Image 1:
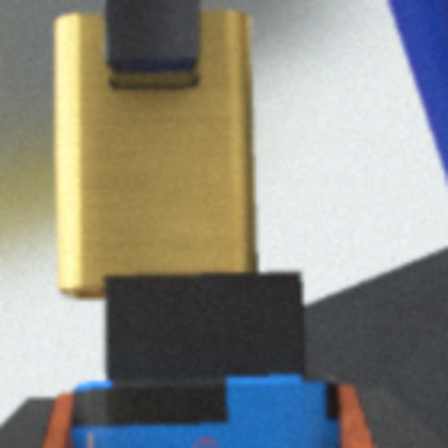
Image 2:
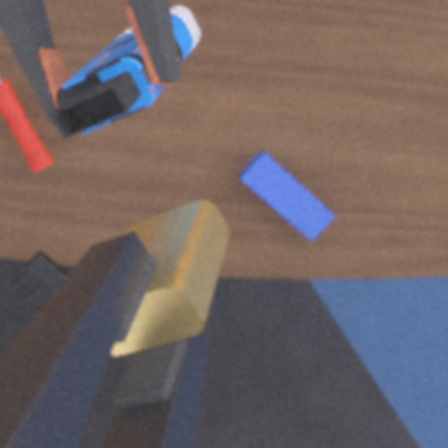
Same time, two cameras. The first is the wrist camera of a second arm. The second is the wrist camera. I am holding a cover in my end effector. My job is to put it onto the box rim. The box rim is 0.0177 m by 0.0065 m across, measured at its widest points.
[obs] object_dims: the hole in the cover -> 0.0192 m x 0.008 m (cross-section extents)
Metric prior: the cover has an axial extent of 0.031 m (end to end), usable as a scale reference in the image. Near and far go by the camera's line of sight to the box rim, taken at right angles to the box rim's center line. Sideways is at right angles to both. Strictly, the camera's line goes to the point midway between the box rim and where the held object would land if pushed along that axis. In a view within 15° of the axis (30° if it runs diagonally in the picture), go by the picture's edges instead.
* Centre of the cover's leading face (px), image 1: [159, 293]
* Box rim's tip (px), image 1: [203, 277]
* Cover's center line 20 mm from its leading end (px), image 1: [155, 120]
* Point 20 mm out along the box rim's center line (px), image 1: [198, 62]
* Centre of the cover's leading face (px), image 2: [177, 232]
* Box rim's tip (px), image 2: [88, 112]
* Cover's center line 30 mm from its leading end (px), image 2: [141, 319]
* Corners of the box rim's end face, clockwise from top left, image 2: [49, 114], [115, 83], [130, 110], [63, 139]
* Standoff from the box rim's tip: 2.4 mm
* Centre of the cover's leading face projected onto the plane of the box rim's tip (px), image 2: [179, 227]
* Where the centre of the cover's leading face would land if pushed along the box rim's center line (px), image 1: [159, 314]
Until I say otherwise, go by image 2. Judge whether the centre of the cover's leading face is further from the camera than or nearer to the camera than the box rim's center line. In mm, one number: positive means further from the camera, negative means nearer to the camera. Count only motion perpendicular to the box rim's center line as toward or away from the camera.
12.5
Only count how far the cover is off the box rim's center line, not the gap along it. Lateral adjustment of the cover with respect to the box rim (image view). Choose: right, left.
Left
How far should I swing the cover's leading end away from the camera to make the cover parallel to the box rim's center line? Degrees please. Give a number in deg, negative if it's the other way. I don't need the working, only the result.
0
